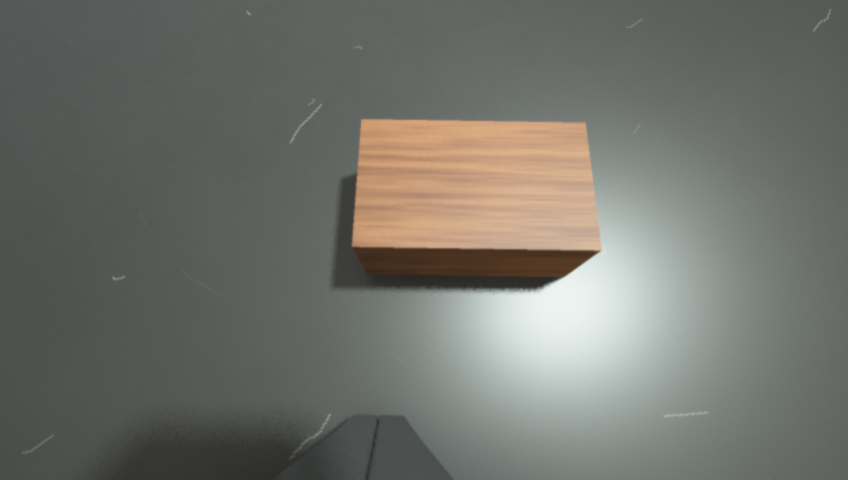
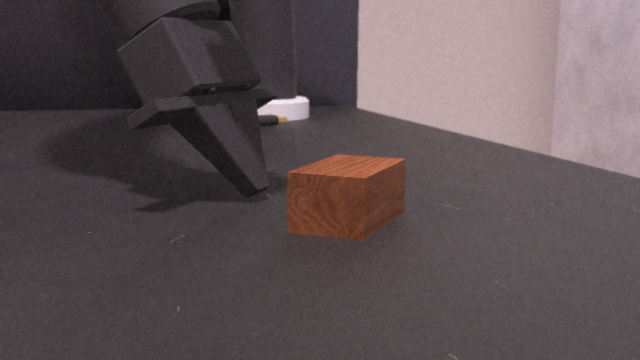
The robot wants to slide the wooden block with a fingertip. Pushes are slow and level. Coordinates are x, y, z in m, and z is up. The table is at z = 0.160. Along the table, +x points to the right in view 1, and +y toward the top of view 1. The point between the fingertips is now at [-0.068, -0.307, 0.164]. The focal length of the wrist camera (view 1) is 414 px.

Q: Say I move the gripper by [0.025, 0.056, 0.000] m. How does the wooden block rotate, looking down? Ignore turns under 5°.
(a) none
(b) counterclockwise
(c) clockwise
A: a

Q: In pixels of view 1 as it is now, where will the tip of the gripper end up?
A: [475, 210]
